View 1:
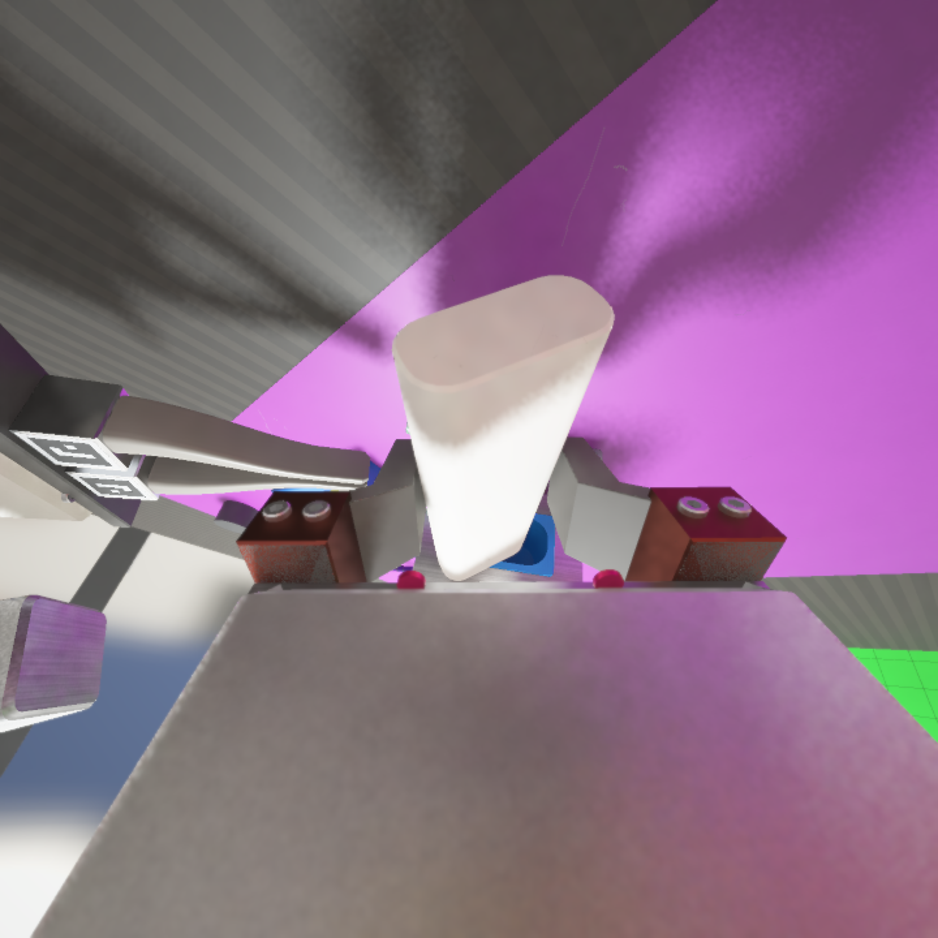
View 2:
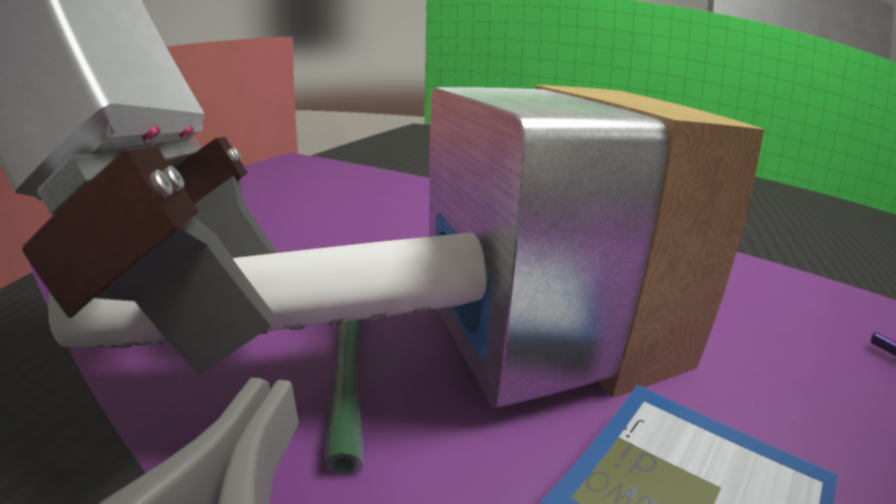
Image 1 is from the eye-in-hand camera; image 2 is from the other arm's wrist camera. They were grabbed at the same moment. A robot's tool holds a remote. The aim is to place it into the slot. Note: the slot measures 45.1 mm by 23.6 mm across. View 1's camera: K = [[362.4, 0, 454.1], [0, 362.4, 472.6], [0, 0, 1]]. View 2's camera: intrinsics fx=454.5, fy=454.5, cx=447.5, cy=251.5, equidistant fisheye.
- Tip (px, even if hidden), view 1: (480, 548)
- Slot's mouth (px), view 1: (500, 537)
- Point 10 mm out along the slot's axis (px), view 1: (502, 529)
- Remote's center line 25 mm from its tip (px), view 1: (482, 529)
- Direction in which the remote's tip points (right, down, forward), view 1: [0.03, 0.50, 0.87]
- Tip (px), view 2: (463, 272)
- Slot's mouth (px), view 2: (456, 279)
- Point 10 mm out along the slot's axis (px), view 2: (427, 283)
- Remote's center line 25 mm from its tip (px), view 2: (384, 282)
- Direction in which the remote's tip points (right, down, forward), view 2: [0.95, -0.11, 0.28]
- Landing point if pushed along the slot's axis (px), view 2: (465, 272)
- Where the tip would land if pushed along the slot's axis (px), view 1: (480, 549)
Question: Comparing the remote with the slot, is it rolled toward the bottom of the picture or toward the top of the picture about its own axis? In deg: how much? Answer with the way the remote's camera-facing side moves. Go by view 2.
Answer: Up, 35.8°
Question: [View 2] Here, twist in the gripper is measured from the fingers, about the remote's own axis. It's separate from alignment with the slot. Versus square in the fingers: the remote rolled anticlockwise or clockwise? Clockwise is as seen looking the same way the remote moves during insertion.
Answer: Anticlockwise
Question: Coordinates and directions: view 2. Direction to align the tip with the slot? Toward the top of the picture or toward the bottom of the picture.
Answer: Down
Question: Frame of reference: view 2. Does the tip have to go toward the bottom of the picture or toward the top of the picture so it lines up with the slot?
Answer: Down
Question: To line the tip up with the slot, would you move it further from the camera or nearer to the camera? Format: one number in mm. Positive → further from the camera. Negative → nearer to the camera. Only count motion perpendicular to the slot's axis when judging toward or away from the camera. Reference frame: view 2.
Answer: 11.2
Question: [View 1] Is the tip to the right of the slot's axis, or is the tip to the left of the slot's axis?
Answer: Left
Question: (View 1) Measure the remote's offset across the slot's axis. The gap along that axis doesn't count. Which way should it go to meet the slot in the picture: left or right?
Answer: Right
